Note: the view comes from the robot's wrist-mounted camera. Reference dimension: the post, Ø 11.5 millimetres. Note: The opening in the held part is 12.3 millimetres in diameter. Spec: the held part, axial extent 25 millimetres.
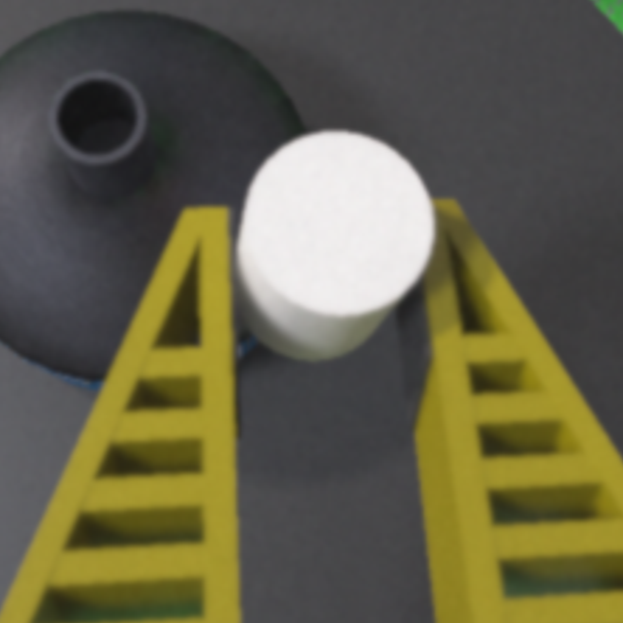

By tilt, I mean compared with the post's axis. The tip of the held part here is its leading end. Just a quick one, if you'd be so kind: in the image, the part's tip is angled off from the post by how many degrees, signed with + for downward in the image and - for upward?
+4°
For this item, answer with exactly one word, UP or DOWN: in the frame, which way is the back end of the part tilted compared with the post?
UP
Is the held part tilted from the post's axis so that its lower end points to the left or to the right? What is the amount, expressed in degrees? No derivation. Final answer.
Left, 3 degrees
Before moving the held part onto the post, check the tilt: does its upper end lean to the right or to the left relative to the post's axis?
Right
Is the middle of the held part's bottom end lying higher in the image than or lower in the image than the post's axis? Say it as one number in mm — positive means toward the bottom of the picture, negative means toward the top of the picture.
20.4
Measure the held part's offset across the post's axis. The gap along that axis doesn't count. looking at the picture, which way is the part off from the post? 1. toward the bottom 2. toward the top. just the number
1
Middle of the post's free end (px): [97, 116]
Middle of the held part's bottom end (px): [311, 283]
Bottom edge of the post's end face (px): [95, 164]
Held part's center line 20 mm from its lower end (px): [333, 234]
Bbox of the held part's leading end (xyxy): [233, 208, 388, 360]
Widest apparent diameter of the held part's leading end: 155 px
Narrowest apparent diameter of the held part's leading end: 150 px
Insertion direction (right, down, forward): [-0.07, 0.24, 0.97]
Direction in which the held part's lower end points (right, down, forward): [-0.12, 0.31, 0.94]
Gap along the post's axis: 7.3 mm
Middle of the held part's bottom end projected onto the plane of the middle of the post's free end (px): [308, 292]
